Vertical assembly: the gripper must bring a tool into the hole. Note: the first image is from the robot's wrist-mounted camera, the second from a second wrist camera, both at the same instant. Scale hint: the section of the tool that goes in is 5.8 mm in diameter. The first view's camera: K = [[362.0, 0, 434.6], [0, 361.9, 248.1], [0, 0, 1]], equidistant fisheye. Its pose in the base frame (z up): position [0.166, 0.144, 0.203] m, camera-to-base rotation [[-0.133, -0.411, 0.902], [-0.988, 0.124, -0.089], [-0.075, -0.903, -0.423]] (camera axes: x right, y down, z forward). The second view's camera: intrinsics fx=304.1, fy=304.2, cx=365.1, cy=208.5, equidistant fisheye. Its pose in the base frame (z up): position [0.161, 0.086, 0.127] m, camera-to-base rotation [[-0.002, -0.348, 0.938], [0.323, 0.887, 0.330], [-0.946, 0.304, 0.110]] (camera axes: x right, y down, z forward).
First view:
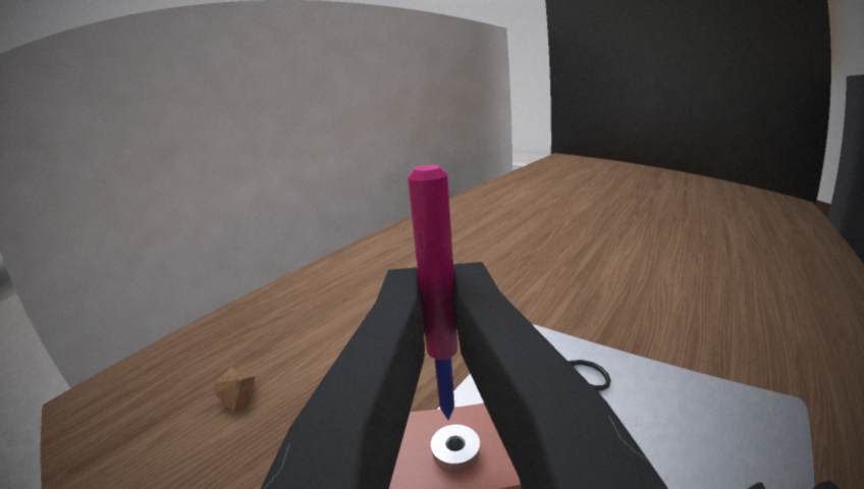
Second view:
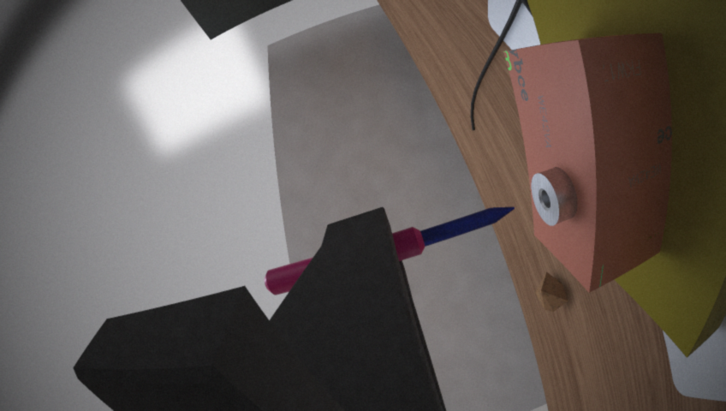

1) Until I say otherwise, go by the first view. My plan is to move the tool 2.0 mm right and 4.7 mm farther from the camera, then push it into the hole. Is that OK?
No. That move goes the wrong way. Move the tool 2.0 mm right and 4.7 mm closer to the camera. Then guide it straight in.
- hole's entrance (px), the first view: (455, 443)
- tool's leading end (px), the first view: (448, 419)
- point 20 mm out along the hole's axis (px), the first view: (453, 413)
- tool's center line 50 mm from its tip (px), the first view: (439, 318)
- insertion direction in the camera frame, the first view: [0.08, 0.90, 0.42]
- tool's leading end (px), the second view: (514, 207)
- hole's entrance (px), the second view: (544, 199)
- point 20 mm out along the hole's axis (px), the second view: (495, 217)
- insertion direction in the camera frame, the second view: [0.95, -0.30, -0.11]
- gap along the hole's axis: 10.5 mm
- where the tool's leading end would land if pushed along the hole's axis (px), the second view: (538, 199)
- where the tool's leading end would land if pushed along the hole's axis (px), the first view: (449, 434)

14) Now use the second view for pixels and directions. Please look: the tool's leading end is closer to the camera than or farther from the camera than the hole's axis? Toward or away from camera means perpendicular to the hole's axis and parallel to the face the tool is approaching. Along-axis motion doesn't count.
farther

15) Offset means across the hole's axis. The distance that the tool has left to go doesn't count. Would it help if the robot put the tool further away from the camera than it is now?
No

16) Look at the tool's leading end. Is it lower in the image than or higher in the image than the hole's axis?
higher

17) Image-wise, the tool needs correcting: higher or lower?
Lower
